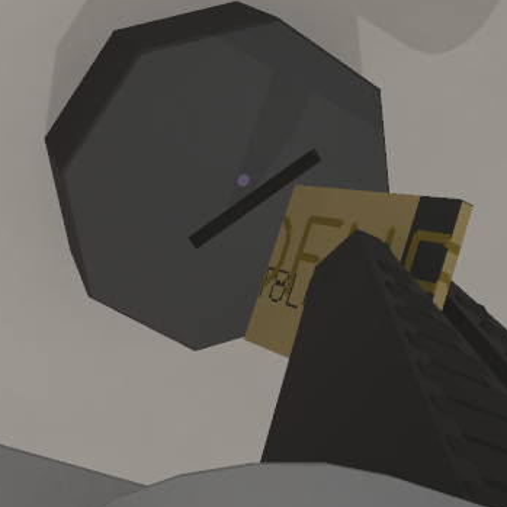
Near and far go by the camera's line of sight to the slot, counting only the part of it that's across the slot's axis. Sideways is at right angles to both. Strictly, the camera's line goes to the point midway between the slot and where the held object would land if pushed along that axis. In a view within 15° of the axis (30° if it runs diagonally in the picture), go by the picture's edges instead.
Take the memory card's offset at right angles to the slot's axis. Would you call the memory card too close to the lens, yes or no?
No
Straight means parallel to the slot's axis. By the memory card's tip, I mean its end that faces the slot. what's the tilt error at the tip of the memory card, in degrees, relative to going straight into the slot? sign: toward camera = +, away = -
-4°
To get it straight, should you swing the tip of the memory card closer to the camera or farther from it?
closer
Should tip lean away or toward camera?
toward
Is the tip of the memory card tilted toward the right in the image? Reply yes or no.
no
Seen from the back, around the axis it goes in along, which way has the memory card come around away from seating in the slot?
Counterclockwise
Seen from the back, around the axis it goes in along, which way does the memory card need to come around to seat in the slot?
Clockwise
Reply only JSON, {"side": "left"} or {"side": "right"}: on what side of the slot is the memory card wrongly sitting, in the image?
{"side": "left"}
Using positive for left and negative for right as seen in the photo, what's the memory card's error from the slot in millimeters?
+4.7 mm
